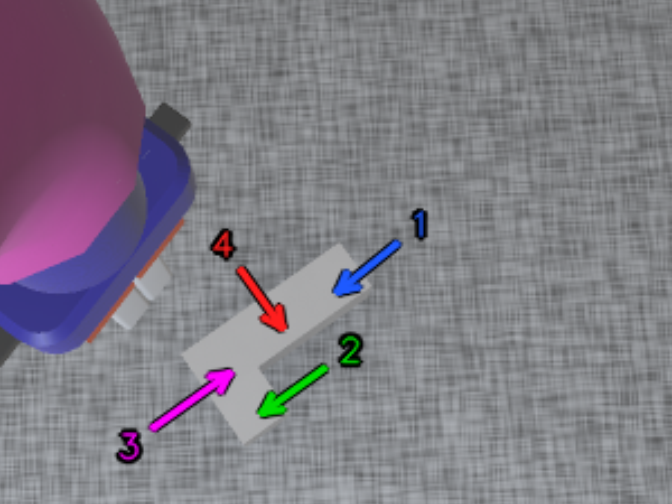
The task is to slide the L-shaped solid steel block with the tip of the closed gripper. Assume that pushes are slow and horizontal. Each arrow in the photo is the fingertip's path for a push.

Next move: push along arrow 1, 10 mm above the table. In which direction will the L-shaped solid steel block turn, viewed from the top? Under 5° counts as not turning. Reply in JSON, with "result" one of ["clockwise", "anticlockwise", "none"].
{"result": "none"}
